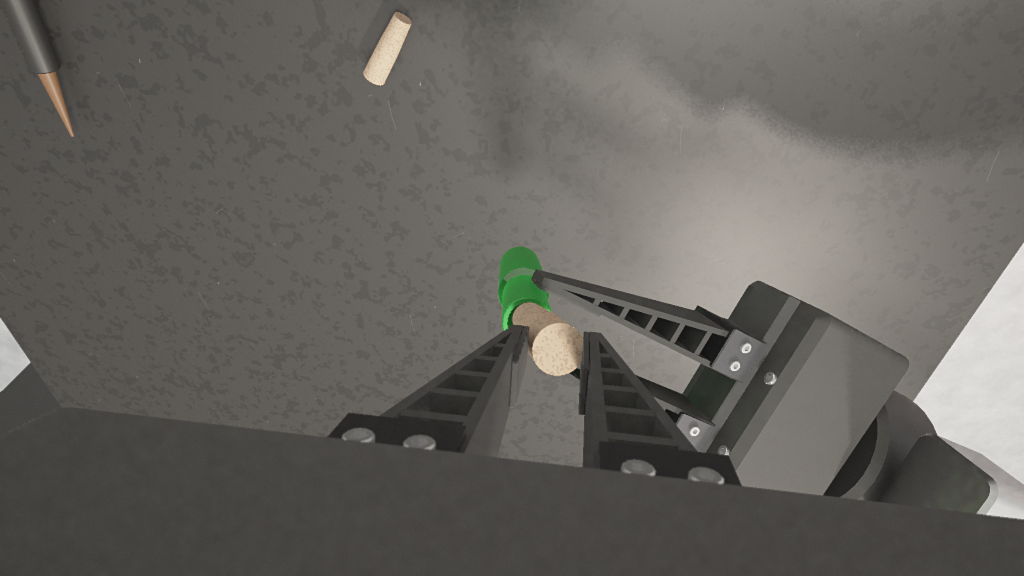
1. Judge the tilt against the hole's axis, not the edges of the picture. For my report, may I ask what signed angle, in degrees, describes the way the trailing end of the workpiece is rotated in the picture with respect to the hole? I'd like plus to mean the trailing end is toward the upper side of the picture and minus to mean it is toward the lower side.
+3°
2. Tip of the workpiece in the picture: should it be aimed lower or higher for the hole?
higher
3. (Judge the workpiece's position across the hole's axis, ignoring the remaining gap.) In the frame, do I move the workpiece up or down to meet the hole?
down
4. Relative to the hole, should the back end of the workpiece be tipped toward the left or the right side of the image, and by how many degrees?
Toward the left side, 8 degrees
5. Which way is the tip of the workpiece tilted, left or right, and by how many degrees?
Left, 8 degrees
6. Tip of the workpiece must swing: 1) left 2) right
2
